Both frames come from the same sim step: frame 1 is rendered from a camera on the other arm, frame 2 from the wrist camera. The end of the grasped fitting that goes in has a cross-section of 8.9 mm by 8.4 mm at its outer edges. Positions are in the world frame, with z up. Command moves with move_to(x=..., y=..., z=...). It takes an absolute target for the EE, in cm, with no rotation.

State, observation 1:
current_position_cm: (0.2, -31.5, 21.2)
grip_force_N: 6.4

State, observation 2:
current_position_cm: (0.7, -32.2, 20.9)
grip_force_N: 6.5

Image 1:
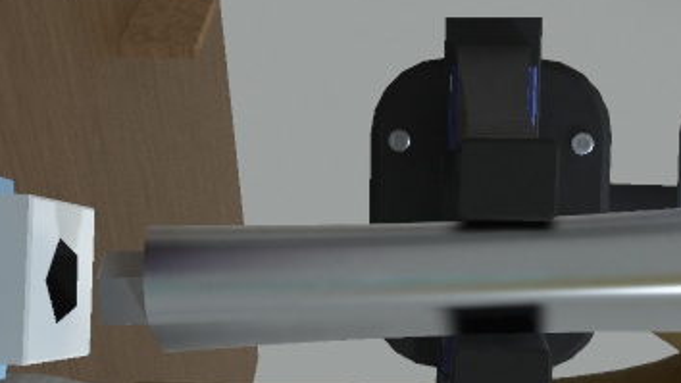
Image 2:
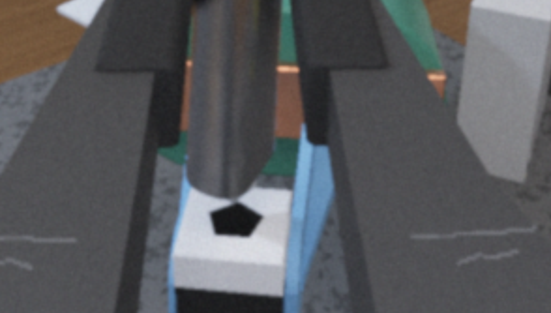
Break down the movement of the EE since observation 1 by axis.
(0.5, -0.7, -0.3)
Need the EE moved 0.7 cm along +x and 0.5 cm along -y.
move_to(x=1.4, y=-32.7, z=20.9)
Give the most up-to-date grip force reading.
6.5 N
